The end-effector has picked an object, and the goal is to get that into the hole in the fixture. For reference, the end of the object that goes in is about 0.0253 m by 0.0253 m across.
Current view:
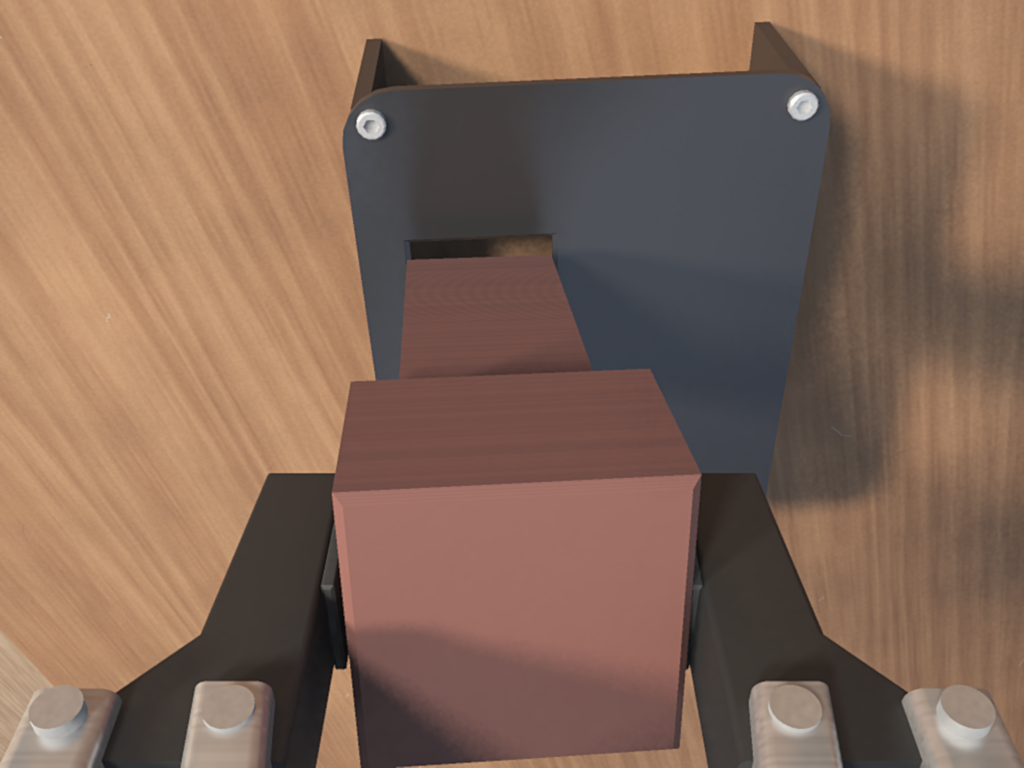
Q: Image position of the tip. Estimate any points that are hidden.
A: (480, 322)
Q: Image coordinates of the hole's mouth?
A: (484, 302)
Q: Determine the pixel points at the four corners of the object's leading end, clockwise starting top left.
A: (411, 262), (546, 258), (545, 379), (418, 384)
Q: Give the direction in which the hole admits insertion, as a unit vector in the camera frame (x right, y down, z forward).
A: [-0.04, -0.61, 0.79]
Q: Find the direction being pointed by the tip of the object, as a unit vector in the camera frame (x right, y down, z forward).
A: [-0.08, -0.42, 0.90]
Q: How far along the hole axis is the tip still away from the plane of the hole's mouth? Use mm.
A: 10.7 mm
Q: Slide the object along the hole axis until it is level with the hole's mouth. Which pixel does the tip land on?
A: (480, 291)
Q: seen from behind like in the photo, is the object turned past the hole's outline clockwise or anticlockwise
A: clockwise
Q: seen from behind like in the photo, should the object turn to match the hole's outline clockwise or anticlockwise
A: anticlockwise
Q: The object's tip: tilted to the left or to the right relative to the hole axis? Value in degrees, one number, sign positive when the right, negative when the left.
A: -2
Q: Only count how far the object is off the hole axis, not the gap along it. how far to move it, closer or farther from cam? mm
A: farther, 2.3 mm
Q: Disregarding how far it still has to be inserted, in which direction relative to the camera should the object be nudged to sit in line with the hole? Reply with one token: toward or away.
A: away
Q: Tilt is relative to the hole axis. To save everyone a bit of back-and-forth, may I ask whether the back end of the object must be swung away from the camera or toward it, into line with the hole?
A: Away
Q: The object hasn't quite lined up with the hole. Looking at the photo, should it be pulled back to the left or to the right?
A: It should be pulled back to the right.
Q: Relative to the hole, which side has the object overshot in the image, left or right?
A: Left
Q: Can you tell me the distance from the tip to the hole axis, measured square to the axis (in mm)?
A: 2.5 mm
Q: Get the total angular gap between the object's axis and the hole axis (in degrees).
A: 12°
